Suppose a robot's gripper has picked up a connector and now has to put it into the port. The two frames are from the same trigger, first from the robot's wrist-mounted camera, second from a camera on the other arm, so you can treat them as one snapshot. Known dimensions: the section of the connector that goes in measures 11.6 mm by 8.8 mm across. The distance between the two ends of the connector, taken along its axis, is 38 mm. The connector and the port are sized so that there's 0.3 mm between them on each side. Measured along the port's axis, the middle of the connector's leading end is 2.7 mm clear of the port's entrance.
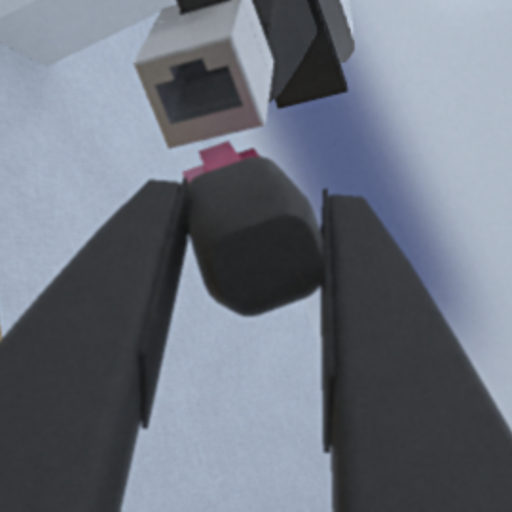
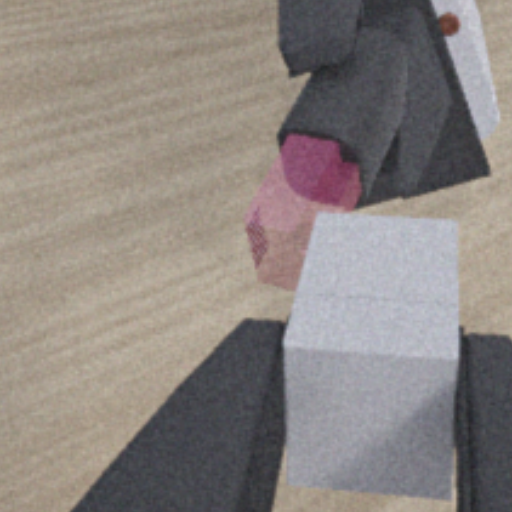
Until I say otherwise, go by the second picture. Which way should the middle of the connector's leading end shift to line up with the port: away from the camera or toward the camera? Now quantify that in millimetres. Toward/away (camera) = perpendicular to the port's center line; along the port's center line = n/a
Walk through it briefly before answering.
The second picture: leading end at (274, 258), port at (386, 277)
The first picture: leading end at (224, 179), port at (198, 95)
Let g be the gap along the axis, d the offset away from the second picture's camera, and s the offset to the right in the second picture
s ≈ -13.1 mm
In the second picture it looks 0.4 mm out along the axis: 0.55 g - 0.83 d - 0.08 s = 0.4
In the first picture it looks 10.9 mm out along the axis: 0.48 g + 0.64 d - 0.6 s = 10.9
Solving: g = 2.8 mm, d = 2.6 mm
Answer: toward, 2.6 mm

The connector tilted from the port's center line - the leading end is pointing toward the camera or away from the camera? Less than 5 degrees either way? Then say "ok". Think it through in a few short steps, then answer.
Leading end at (274, 258)
30 mm back along its center line: (358, 93)
If it were straight, that would be at (309, 146)
The difference has a component of 70.5 px toward the camera
At about 6.33 px/mm, that's 70.5 / 6.33 = 11.1 mm
Its back end leans asin(11.1 / 30) = 22° that way, so its leading end points away from the camera
Answer: away
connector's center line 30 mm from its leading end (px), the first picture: (256, 241)
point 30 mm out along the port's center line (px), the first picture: (160, 214)
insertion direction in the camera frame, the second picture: [-0.14, 0.33, -0.94]
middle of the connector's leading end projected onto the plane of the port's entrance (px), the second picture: (270, 271)
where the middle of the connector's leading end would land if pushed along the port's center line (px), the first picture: (226, 169)

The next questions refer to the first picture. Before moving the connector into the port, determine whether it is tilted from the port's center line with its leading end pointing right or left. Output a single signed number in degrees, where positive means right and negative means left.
-9

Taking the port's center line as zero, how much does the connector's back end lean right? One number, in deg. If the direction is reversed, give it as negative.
9

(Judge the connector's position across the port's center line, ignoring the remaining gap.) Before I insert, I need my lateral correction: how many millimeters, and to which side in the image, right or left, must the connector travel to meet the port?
6.9 mm, left

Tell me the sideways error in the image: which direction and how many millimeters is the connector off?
Right, 6.9 mm

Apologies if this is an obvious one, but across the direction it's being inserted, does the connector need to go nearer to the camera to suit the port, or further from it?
nearer

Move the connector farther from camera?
No
